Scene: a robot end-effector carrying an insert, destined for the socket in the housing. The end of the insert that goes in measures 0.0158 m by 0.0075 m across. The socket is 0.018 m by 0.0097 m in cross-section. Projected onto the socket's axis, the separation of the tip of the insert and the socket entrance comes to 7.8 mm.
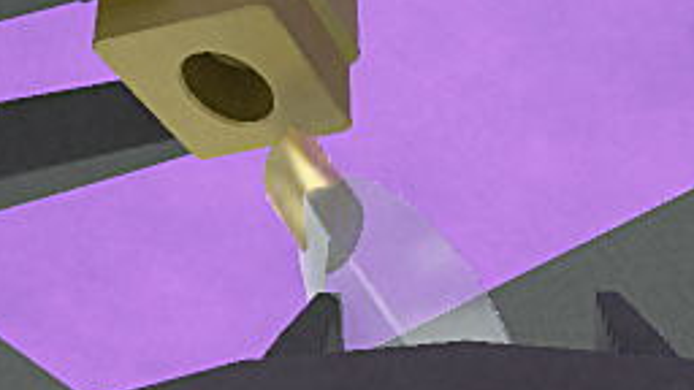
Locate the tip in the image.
(288, 164)
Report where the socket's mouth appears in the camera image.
(228, 91)
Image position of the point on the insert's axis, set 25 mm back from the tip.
(397, 326)
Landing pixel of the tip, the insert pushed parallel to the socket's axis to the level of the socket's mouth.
(288, 110)
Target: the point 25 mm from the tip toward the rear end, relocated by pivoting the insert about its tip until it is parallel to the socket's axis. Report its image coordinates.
(288, 367)
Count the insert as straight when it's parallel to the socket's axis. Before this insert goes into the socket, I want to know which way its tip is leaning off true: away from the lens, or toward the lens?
Away from the lens
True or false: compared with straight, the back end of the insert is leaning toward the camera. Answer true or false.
true
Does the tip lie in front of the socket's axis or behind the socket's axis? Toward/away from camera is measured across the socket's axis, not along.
Behind
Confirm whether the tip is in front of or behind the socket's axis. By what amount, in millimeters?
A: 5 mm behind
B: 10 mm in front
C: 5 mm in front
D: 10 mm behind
A
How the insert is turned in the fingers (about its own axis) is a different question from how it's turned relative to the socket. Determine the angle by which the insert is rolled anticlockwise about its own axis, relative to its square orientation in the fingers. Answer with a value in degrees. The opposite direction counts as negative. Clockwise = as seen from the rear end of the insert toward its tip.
-11
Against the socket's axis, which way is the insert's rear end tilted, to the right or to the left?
Right
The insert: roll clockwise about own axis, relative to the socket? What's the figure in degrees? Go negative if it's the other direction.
26
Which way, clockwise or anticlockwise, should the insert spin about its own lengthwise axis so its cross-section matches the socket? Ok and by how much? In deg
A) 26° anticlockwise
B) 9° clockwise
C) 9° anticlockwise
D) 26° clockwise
A
